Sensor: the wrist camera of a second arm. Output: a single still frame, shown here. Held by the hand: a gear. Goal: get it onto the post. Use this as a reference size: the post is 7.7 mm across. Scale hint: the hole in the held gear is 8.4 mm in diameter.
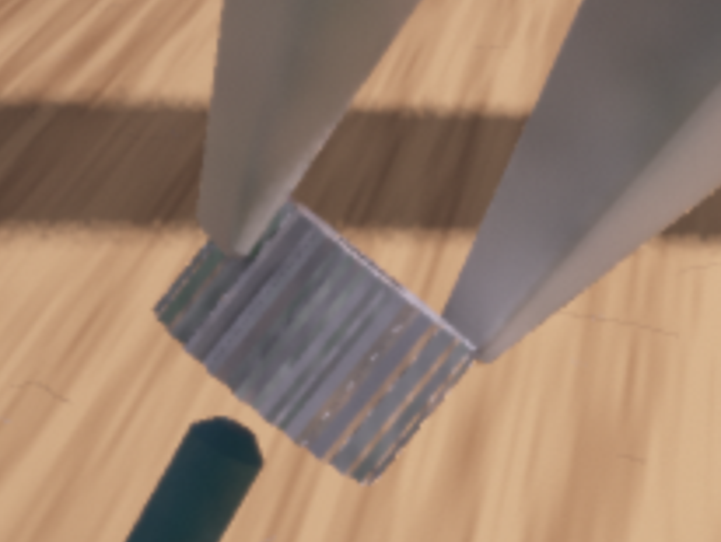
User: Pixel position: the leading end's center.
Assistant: (264, 395)
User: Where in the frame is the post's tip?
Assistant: (237, 427)
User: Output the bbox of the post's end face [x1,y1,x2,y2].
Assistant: [217, 415, 256, 438]
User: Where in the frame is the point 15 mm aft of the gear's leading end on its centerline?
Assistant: (368, 267)
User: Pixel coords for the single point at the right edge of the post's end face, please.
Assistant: (256, 437)
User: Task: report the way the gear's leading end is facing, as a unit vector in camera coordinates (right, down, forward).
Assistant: [-0.63, 0.77, 0.06]
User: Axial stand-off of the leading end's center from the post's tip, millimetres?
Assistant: 4 mm
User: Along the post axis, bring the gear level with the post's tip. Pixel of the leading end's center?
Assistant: (242, 433)
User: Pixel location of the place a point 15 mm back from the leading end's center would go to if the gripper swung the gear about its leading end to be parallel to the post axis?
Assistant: (345, 252)
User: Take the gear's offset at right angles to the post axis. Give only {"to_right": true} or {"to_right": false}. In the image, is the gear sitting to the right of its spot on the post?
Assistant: {"to_right": true}
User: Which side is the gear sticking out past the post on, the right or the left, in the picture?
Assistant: right
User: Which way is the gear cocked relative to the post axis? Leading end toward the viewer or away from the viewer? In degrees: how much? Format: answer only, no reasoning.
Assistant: Toward, 5°
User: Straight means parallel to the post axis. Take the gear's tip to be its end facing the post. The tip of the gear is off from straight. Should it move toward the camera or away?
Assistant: away
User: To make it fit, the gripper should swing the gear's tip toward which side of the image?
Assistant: Right
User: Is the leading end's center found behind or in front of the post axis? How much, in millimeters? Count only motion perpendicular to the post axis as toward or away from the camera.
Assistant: In front, 1 mm
